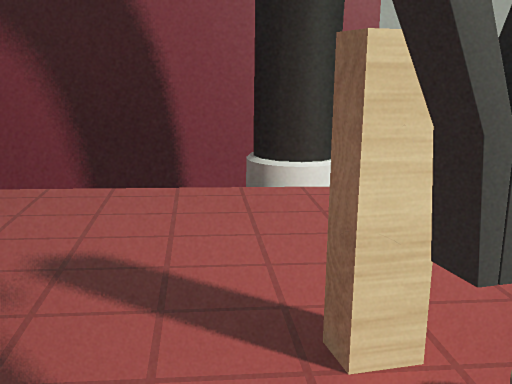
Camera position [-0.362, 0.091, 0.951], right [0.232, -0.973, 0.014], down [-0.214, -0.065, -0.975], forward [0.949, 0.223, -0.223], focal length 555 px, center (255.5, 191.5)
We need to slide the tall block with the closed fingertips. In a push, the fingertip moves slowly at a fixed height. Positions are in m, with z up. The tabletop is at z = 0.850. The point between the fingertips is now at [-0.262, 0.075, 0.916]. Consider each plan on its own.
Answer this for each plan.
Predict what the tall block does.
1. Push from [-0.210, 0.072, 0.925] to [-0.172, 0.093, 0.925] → It starts to tip over.
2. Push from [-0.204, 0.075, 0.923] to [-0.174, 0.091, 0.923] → It starts to tip over.
